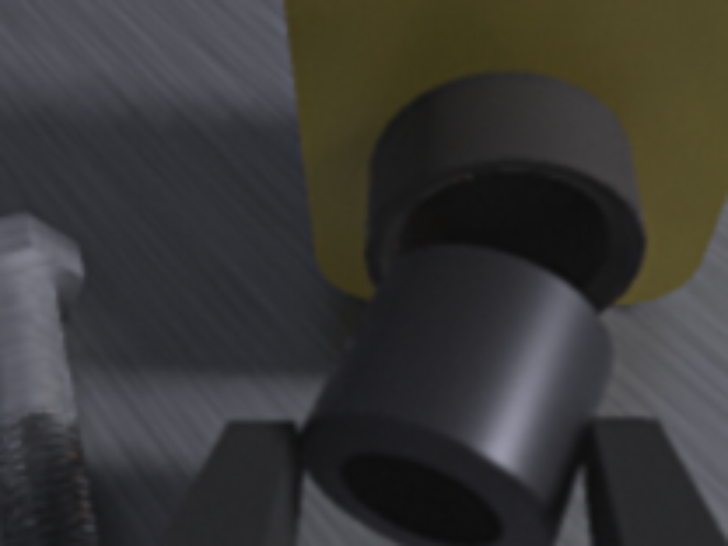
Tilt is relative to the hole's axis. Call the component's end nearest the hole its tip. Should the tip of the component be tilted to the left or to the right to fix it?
The tip should be tilted to the left.
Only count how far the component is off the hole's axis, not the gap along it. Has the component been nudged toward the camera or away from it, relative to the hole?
Toward it
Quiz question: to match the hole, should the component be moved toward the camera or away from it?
Away from it
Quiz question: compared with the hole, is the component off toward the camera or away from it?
Toward it
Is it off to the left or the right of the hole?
left
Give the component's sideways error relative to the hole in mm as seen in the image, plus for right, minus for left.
-1.7 mm
